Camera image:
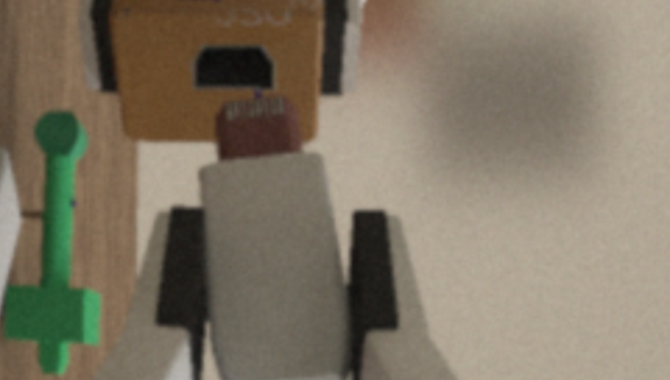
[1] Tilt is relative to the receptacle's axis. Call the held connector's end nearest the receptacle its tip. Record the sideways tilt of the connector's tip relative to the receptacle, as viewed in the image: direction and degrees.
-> Left, 6°
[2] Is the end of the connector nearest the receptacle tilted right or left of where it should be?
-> left
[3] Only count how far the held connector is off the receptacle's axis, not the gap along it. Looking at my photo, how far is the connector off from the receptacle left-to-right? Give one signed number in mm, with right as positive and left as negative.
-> +4 mm
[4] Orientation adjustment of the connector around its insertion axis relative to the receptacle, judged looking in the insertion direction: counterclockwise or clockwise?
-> clockwise
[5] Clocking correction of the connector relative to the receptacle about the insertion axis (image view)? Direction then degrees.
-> CW 4 deg
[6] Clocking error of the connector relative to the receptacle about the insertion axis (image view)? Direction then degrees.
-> CCW 4 deg
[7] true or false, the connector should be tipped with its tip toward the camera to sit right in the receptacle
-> false
